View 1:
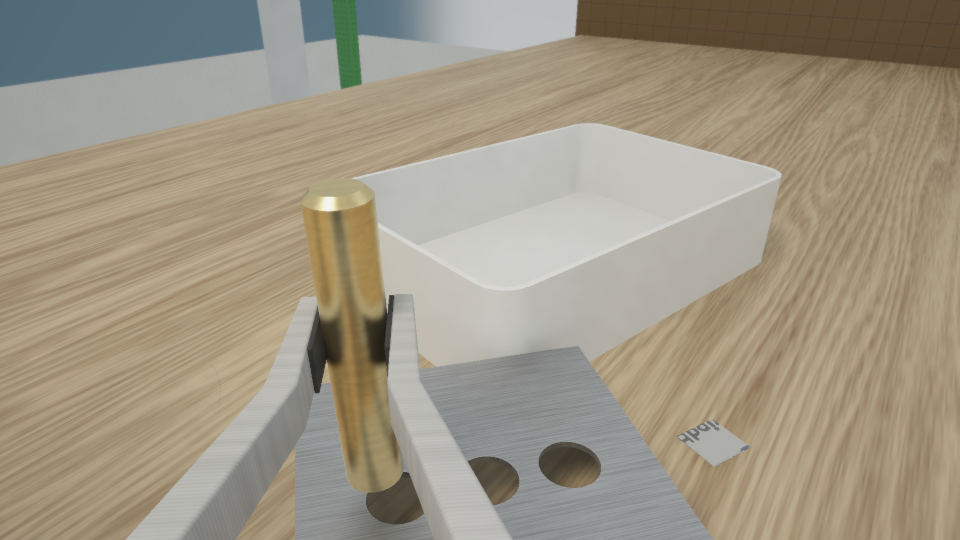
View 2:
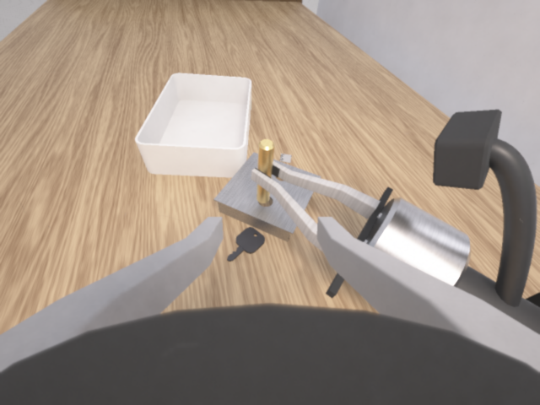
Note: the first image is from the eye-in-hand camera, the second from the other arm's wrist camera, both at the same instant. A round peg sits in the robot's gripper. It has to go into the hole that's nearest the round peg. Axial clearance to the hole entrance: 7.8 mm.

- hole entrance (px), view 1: [399, 497]
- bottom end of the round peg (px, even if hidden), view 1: [375, 475]
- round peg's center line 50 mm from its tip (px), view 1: [352, 308]
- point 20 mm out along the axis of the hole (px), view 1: [395, 438]
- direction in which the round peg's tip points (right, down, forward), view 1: [0.02, 0.88, 0.48]
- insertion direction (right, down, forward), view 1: [-0.01, 0.89, 0.46]
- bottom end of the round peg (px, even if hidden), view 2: [262, 199]
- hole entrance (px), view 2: [265, 201]
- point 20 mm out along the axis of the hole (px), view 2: [266, 189]
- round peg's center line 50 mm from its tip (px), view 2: [265, 166]
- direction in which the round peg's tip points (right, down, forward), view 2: [-0.06, 0.62, 0.78]
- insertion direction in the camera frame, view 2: [-0.07, 0.64, 0.76]
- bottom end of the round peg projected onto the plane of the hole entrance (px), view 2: [262, 203]
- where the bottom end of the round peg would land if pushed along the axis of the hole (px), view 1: [377, 497]
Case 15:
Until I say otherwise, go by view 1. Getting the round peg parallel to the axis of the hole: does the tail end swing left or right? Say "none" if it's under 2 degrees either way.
none
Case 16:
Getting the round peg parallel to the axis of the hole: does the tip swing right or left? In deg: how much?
left, 1 degree
